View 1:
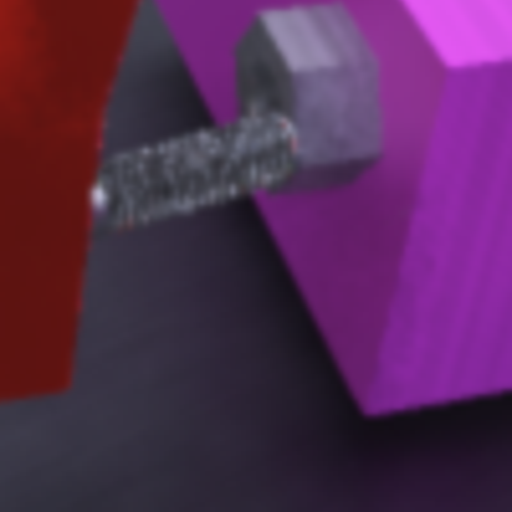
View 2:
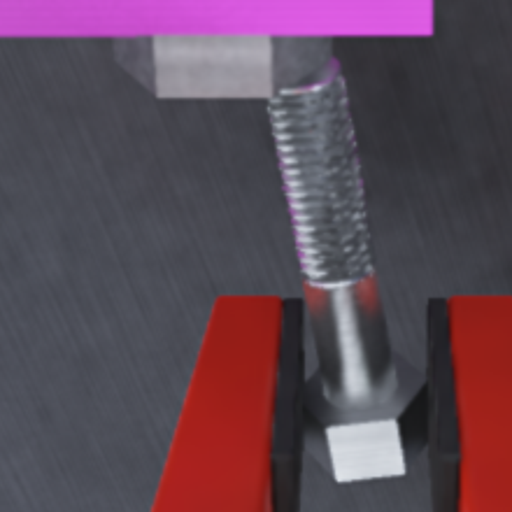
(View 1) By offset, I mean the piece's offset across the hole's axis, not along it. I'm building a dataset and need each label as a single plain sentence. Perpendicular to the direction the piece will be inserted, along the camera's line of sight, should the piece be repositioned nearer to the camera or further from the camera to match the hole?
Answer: It should be repositioned further from the camera.
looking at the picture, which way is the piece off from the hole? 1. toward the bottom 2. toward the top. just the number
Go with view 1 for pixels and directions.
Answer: 1
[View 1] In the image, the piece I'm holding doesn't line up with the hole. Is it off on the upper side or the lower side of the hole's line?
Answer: lower
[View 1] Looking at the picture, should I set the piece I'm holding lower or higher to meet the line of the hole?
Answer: higher
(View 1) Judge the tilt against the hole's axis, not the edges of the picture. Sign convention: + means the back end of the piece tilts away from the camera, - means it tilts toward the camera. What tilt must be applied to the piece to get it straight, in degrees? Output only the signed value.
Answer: +4.0
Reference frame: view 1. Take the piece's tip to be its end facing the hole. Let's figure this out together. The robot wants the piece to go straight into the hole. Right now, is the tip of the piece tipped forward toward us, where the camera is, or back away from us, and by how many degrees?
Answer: Back away from us, 4.0 degrees.
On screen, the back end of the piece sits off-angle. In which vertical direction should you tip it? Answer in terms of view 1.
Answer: Up
